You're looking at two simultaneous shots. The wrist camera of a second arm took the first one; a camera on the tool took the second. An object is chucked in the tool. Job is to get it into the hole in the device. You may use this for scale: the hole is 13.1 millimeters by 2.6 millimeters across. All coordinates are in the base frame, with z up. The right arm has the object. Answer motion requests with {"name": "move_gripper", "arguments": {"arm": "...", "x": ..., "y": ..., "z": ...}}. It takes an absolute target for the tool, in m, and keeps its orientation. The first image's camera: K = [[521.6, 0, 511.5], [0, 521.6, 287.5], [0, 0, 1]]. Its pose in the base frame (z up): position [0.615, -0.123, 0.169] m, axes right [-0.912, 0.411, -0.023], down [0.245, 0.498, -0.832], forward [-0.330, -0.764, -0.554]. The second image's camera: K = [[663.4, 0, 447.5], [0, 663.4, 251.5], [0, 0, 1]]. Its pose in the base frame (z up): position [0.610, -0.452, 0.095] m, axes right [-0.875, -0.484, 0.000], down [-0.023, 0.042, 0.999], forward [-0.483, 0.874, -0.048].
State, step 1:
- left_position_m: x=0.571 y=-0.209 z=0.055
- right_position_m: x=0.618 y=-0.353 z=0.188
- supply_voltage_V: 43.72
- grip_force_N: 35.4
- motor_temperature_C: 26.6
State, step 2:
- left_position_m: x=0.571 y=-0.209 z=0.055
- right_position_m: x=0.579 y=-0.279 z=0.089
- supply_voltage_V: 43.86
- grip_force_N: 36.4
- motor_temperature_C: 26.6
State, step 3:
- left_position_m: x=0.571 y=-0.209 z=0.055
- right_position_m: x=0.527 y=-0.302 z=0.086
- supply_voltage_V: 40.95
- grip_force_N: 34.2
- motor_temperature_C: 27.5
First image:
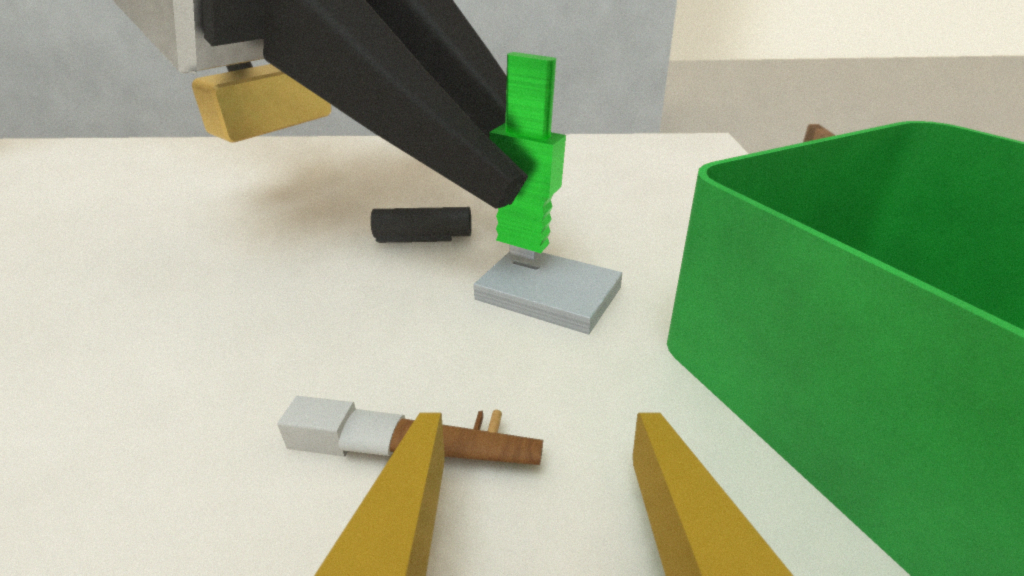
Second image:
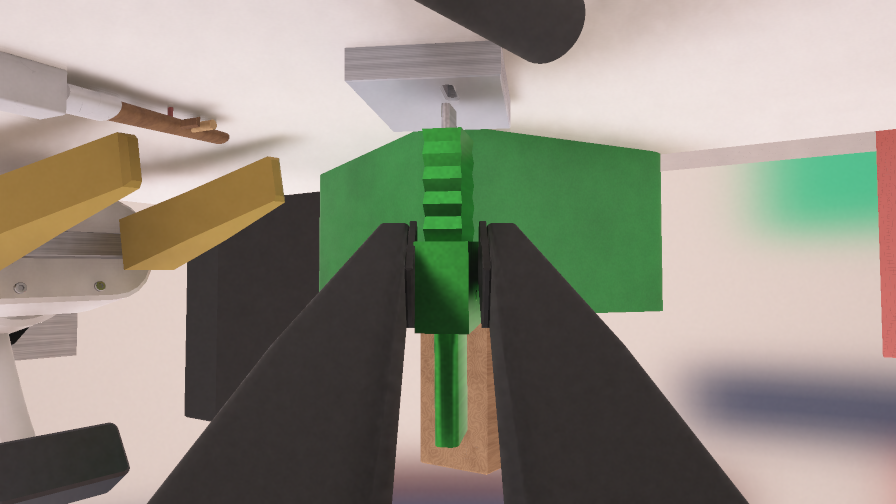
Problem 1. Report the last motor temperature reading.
27.5 C
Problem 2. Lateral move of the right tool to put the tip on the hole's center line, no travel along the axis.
{"name": "move_gripper", "arguments": {"arm": "right", "x": 0.526, "y": -0.301, "z": 0.086}}
